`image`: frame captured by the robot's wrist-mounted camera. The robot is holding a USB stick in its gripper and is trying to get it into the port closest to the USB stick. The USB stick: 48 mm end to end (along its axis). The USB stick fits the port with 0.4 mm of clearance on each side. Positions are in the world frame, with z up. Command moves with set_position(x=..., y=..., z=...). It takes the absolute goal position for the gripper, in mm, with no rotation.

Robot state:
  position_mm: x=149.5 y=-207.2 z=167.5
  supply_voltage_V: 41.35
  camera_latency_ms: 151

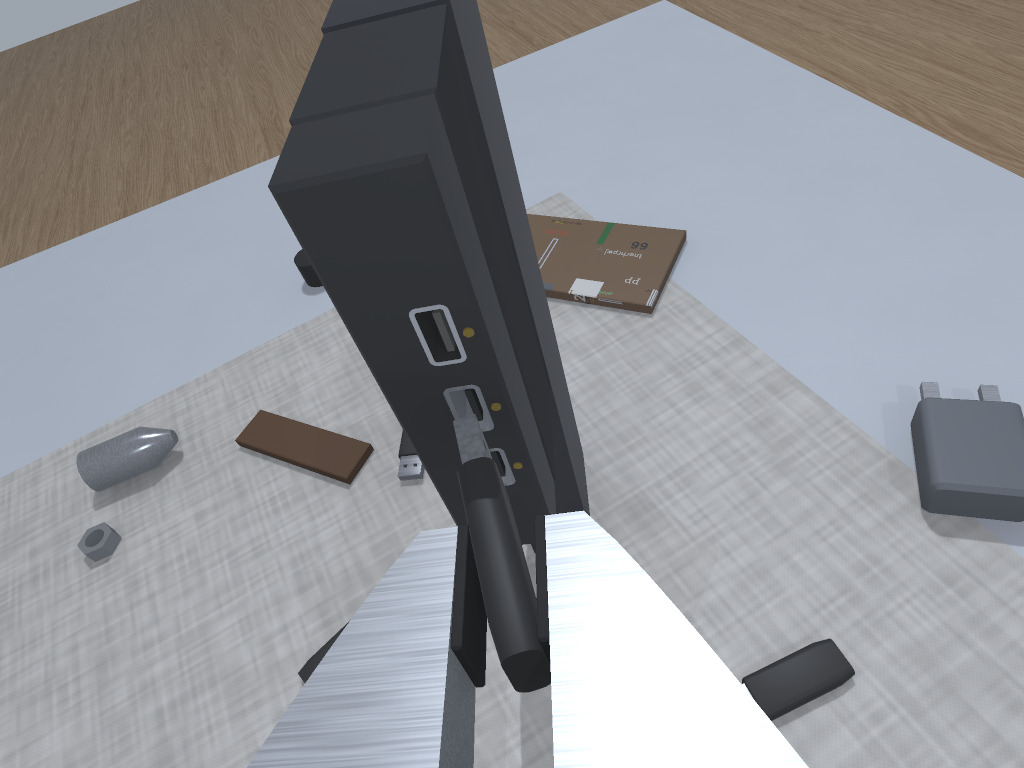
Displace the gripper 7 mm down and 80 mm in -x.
set_position(x=69.5, y=-207.2, z=160.5)
